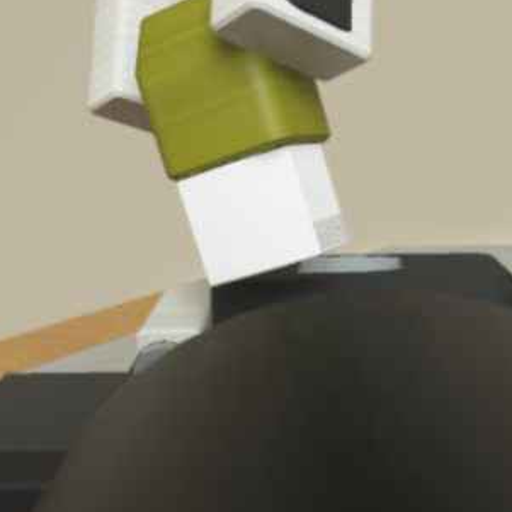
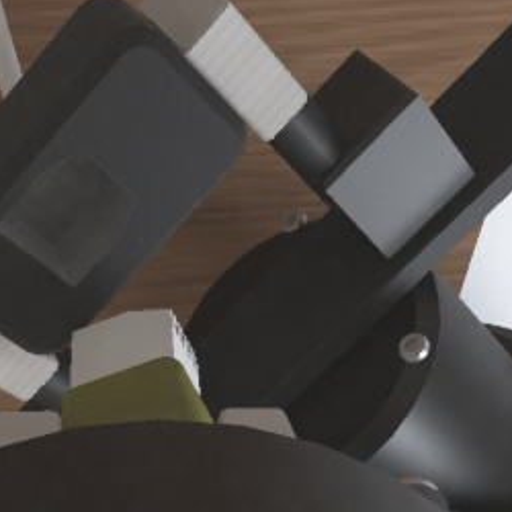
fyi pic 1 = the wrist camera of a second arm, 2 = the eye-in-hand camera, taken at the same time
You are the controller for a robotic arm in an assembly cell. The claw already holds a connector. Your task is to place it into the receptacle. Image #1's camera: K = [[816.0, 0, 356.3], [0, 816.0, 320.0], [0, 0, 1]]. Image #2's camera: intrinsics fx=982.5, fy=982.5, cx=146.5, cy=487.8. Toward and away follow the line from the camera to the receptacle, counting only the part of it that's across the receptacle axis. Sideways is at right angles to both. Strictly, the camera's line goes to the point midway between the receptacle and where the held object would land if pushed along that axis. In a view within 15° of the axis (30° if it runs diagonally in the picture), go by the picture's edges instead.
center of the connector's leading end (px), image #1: [285, 263]
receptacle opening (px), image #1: [350, 263]
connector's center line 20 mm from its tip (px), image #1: [237, 109]
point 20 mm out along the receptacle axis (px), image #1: [348, 129]
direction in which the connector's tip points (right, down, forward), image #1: [0.29, 0.95, 0.13]
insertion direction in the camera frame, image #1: [0.01, 0.97, 0.23]
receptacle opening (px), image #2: [71, 217]
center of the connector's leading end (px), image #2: [138, 349]
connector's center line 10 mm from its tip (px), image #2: [139, 395]
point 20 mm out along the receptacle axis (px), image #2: [111, 287]
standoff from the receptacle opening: 4 mm
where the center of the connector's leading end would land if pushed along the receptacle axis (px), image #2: [131, 337]
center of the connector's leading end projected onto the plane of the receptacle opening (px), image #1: [286, 290]
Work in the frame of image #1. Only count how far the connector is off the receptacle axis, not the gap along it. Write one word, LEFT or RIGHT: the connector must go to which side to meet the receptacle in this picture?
RIGHT
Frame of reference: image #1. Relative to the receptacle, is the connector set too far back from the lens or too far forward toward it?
Too far forward toward the lens, 20 mm.
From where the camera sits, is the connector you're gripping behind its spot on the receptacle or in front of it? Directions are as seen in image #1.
In front
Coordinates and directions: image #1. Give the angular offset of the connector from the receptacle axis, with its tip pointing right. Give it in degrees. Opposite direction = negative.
16
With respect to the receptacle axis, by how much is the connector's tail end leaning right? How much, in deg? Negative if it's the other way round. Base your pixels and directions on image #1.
-16
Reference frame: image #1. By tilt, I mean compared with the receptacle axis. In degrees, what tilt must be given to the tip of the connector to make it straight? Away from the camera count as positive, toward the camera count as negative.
+7°
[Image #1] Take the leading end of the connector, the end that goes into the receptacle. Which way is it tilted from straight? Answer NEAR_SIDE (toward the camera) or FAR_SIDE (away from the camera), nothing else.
NEAR_SIDE
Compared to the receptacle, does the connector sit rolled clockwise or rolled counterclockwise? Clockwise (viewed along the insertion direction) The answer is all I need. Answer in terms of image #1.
clockwise
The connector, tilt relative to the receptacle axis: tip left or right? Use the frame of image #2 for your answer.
right
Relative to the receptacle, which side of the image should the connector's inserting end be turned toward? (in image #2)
Left
